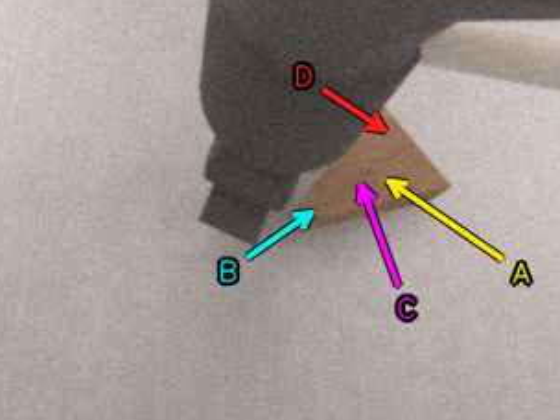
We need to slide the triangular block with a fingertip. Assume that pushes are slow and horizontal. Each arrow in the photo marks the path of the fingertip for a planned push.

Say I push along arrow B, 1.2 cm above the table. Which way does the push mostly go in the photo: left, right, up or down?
right

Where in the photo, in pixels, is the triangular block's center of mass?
(364, 175)

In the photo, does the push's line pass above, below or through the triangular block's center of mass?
Through it

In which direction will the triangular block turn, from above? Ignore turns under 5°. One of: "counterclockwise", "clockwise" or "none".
none
